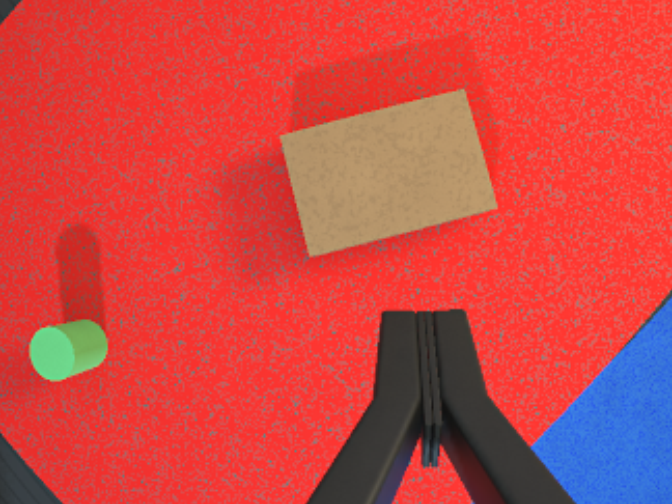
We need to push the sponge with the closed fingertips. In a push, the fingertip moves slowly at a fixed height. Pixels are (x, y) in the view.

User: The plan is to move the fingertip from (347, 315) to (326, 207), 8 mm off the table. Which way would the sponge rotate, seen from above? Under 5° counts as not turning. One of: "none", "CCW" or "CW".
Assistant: CW
